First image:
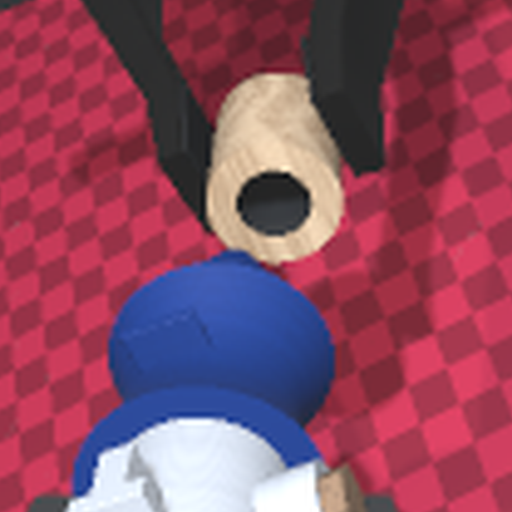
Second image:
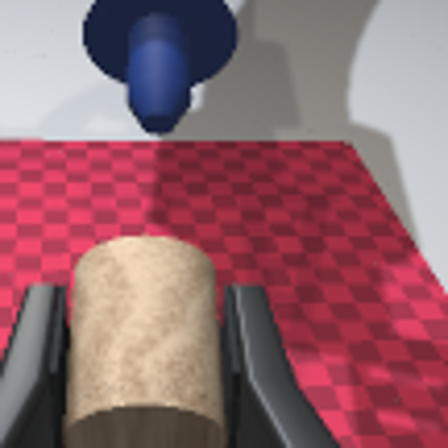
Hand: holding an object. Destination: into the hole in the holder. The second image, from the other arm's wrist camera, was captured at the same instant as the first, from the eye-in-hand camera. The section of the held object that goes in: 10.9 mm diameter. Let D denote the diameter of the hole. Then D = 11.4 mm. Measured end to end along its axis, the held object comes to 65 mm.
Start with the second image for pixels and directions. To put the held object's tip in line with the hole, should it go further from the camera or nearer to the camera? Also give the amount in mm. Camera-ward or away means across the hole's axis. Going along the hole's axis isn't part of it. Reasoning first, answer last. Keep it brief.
The second image: tip at (158,124), hole at (145,276)
The first image: tip at (235,265), hole at (274,203)
Let g be the gap along the axis, d the offset away from the second image's camera, and s the offset to the right in the second image
s ≈ 2.2 mm
In the second image it looks 23.6 mm out along the axis: 0.84 g - 0.54 d + 0.01 s = 23.6
In the first image it looks 8.4 mm out along the axis: 0.51 g + 0.77 d + 0.39 s = 8.4
Solving: g = 24.1 mm, d = -6.2 mm
Final answer: Further, 6.2 mm
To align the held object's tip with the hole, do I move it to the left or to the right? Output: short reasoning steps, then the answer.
Tip at (158,124), hole at (145,276)
Gap along the axis ≈ 24.2 mm
Pushed straight in, it lands at (160,252)
Its miss has a component of 15.1 px to the right
Scale that way ≈ 6.99 px/mm
Offset = 15.1 / 6.99 = 2.2 mm
Final answer: Left
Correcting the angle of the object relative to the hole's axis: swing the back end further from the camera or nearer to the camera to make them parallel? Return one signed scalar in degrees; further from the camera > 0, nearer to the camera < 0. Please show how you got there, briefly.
Tip at (158,124)
20 mm back along its center line: (160,39)
If it were straight, that would be at (157,40)
The difference has a component of 0.5 px nearer to the camera
At about 4.19 px/mm, that's 0.5 / 4.19 = 0.1 mm
Its back end leans asin(0.1 / 20) = 0° that way
Final answer: 0
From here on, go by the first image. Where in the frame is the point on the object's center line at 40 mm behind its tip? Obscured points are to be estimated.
(205,470)
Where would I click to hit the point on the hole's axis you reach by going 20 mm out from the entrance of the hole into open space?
(269,278)
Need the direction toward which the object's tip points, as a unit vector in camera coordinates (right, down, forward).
[0.03, -0.37, 0.93]
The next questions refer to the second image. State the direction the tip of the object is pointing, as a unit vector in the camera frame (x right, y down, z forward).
[-0.03, 0.69, -0.72]
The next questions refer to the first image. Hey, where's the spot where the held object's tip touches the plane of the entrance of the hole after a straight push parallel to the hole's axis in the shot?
(244,175)
